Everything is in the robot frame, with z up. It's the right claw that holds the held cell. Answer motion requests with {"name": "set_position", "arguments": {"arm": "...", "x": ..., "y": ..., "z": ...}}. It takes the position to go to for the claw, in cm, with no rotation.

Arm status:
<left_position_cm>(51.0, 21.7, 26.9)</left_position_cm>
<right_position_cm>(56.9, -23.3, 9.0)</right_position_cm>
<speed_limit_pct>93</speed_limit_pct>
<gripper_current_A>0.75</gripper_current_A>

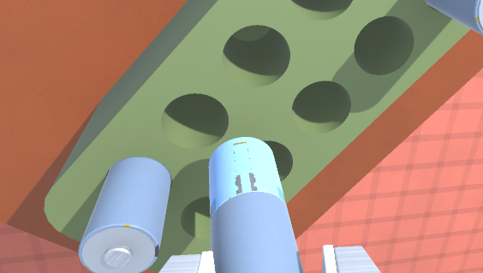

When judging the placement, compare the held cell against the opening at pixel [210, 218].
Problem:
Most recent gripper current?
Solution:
0.75 A
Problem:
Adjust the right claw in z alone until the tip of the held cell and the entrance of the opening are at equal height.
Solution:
{"name": "set_position", "arguments": {"arm": "right", "x": 56.9, "y": -23.3, "z": 8.2}}
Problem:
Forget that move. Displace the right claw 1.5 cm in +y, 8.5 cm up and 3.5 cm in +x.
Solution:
{"name": "set_position", "arguments": {"arm": "right", "x": 60.4, "y": -21.8, "z": 17.5}}
